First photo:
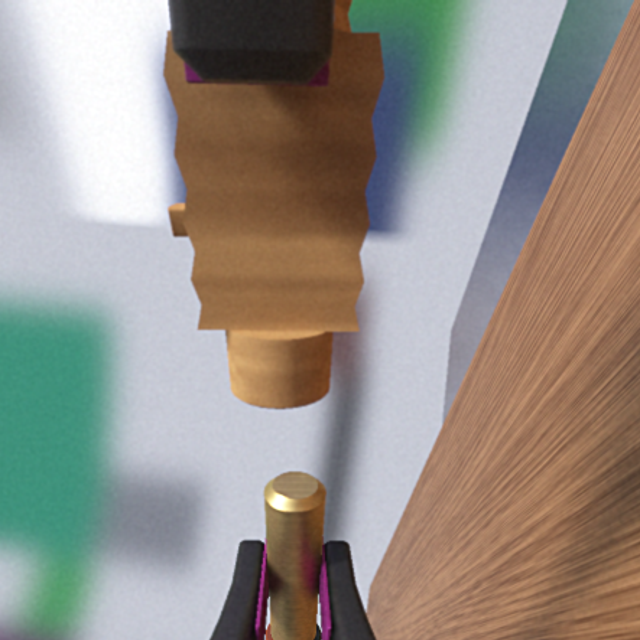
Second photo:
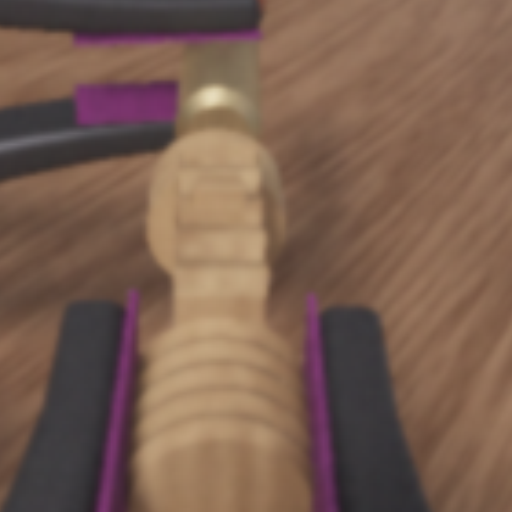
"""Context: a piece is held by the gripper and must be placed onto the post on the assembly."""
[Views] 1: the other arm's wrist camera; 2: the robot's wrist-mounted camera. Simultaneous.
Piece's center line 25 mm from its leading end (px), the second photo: (217, 284)
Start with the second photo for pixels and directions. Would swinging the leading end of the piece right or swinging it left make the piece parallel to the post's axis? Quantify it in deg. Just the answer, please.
1 degree right
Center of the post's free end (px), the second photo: (218, 133)
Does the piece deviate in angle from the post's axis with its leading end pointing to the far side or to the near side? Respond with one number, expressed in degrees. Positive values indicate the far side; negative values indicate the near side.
0
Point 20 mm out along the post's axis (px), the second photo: (216, 193)
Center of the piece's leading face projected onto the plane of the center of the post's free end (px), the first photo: (281, 484)
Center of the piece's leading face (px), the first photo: (280, 387)
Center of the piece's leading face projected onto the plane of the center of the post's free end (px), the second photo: (218, 117)
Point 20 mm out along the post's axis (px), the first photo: (296, 404)
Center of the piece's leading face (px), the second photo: (216, 187)
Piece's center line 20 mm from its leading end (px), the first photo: (278, 270)
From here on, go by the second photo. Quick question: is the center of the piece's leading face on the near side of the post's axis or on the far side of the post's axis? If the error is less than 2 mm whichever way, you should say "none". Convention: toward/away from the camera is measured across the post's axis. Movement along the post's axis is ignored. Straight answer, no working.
Near side
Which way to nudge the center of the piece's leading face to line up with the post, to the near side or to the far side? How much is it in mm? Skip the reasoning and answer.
3 mm to the far side
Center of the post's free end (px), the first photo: (295, 484)
